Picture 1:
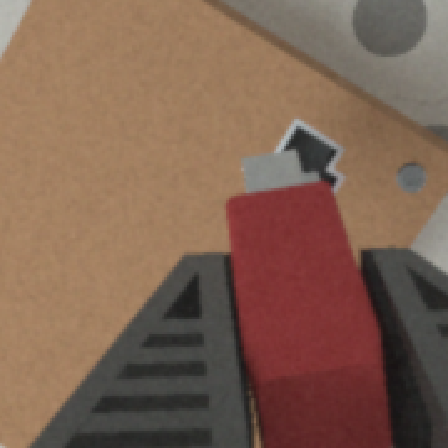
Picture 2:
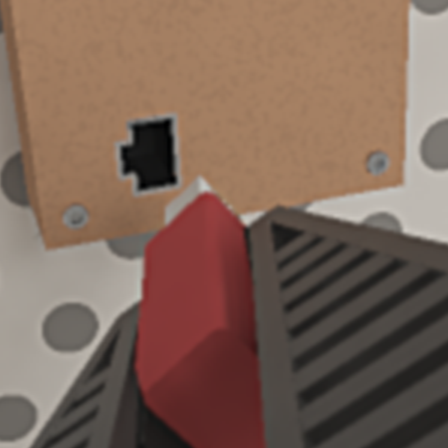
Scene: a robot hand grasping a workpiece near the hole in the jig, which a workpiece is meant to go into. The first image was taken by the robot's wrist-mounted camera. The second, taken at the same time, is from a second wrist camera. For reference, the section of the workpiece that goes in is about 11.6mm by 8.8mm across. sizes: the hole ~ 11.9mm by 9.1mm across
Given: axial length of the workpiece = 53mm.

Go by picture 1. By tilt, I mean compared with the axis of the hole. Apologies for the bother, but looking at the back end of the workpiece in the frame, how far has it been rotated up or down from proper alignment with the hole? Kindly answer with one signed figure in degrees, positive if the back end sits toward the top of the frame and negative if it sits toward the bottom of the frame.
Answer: -13°
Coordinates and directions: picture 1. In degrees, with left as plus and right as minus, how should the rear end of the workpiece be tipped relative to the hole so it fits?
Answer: +8°
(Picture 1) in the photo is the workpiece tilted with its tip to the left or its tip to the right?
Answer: left
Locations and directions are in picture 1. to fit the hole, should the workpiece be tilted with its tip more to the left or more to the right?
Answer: right
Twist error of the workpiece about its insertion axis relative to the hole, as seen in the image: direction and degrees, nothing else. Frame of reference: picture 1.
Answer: counterclockwise 40°
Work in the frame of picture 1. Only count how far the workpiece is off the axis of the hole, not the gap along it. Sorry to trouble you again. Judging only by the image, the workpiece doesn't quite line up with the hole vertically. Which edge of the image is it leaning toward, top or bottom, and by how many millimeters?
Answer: Top, 0.9 mm
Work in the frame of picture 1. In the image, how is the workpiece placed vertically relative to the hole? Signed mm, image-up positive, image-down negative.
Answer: +0.9 mm
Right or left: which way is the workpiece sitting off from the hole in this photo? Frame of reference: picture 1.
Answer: left
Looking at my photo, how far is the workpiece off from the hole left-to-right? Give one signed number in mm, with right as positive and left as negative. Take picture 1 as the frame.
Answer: -1.5 mm
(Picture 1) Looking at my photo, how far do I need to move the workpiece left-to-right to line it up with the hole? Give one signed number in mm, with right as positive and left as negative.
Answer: +1.5 mm
